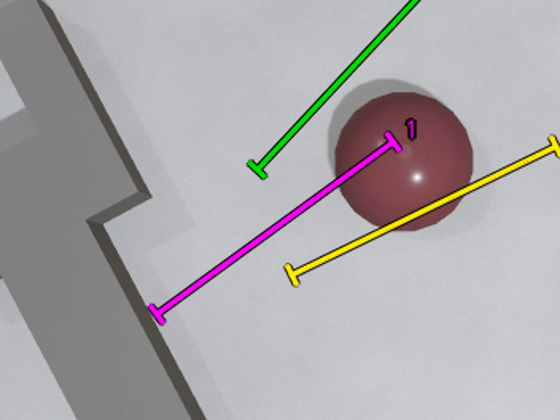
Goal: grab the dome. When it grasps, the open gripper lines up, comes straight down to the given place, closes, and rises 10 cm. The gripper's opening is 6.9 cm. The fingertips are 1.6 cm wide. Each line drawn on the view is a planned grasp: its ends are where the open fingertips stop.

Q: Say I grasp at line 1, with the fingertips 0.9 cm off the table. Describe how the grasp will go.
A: A finger hits the dome on the way in.
